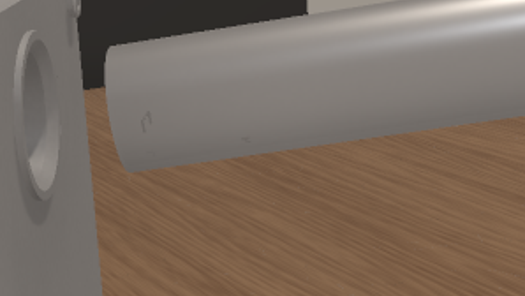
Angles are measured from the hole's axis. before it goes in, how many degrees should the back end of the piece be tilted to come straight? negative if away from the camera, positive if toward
-2°

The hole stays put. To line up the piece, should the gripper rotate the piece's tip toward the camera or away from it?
Rotate the tip 2° toward the camera.

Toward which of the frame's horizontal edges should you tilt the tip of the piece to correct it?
Toward the top edge

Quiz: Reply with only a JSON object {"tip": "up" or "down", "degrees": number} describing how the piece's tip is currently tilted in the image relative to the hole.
{"tip": "down", "degrees": 5}
